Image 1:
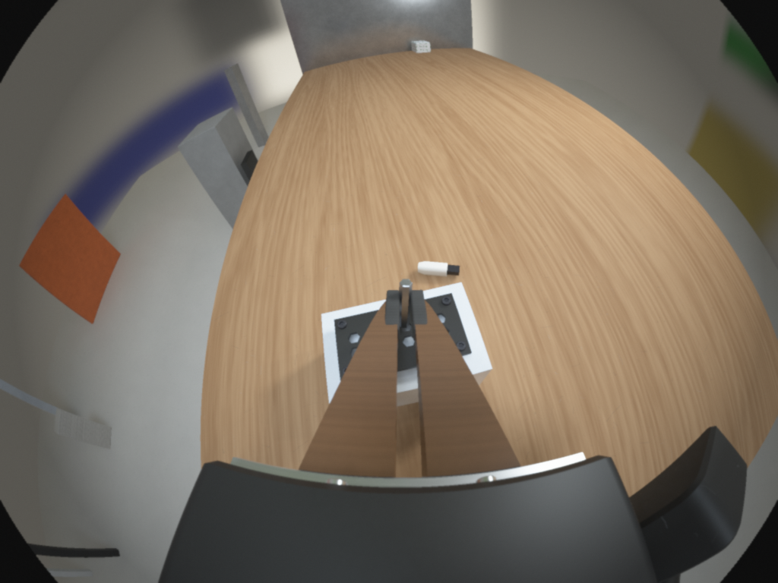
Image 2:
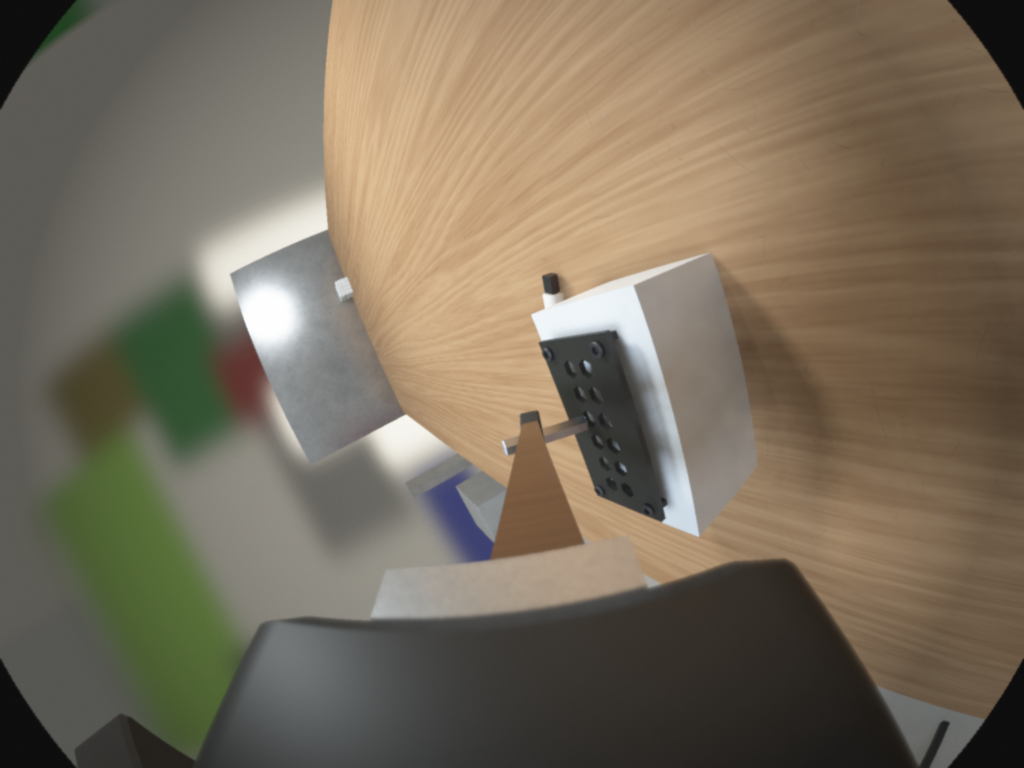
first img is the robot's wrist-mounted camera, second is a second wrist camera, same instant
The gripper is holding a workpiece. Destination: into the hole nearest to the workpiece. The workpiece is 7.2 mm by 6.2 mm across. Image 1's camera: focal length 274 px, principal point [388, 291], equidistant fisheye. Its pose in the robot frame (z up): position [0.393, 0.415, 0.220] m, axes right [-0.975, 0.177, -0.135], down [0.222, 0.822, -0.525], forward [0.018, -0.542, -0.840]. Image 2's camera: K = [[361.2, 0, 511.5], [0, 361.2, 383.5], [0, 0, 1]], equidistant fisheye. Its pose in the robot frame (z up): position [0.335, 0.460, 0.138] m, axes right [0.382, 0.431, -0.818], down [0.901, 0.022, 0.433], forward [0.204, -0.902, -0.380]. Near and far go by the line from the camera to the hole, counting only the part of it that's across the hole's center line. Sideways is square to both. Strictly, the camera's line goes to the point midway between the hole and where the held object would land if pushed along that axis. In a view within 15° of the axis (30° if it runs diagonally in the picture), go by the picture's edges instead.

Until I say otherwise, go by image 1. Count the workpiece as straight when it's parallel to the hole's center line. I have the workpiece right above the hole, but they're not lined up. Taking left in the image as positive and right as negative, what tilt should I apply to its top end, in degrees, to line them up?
9°
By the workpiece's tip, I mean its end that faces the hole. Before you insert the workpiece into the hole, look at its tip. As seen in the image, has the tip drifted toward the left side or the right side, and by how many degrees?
The left side, 9 degrees
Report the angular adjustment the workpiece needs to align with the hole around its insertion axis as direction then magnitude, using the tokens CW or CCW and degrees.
CCW 11
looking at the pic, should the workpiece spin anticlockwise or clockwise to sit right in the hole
anticlockwise
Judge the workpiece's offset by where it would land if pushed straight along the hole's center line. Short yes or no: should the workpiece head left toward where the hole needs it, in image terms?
No
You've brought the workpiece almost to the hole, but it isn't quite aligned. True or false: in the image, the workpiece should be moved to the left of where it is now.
False
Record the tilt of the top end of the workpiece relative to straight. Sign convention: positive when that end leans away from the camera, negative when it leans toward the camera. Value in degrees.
13°
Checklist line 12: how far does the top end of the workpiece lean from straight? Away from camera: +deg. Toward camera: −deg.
13°
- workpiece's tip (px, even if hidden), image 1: [403, 324]
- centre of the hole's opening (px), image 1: [405, 326]
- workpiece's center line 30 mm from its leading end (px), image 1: [405, 289]
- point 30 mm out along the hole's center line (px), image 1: [400, 303]
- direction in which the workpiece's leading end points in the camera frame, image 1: [0.01, 0.72, 0.69]
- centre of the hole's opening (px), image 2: [588, 419]
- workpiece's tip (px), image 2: [585, 422]
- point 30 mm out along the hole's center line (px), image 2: [531, 456]
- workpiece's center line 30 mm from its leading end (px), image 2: [516, 444]
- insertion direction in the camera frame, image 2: [0.82, -0.43, 0.38]
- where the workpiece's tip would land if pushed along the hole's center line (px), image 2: [588, 420]
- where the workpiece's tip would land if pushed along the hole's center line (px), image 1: [404, 325]
